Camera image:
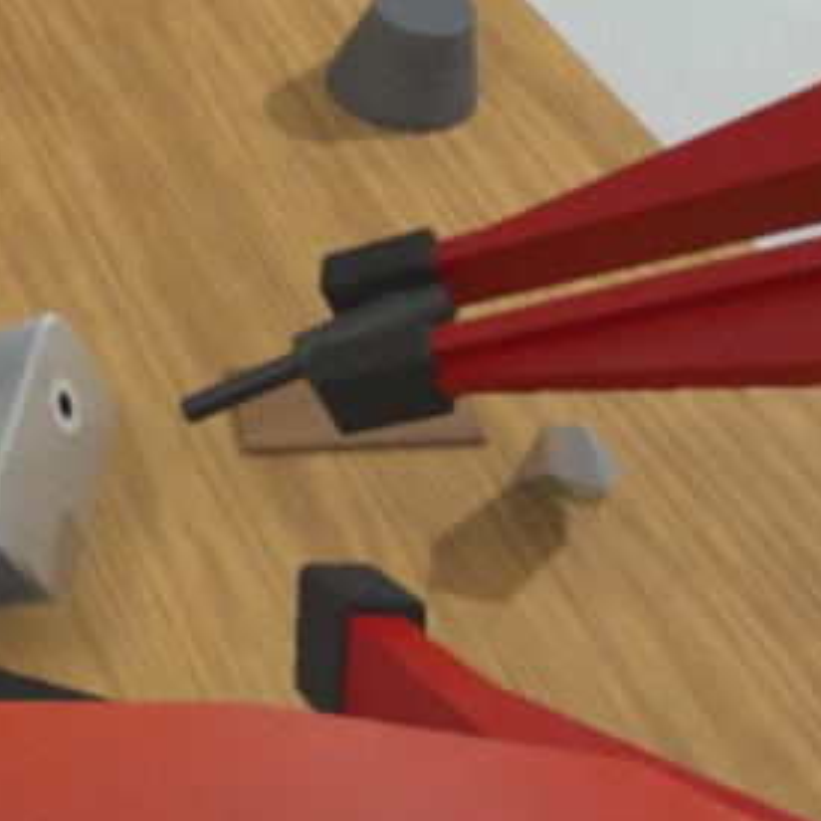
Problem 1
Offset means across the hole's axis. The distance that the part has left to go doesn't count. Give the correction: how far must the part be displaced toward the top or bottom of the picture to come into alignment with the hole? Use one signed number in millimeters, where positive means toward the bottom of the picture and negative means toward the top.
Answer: -4.8 mm
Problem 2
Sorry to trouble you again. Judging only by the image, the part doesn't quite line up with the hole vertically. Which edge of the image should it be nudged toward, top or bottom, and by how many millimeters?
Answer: Top, 4.8 mm
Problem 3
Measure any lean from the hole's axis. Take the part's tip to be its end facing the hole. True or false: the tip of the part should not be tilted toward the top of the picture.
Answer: False
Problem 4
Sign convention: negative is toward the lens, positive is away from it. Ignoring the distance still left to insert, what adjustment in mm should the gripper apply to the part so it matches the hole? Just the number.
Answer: -2.1
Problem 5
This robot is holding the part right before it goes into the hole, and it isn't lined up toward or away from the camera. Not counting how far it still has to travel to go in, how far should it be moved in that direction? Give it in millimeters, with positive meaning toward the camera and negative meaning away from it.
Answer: +2.1 mm
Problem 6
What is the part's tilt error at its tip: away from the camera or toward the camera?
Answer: The tip is off by 9.7° toward the camera.
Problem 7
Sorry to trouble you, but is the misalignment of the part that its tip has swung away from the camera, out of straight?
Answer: No
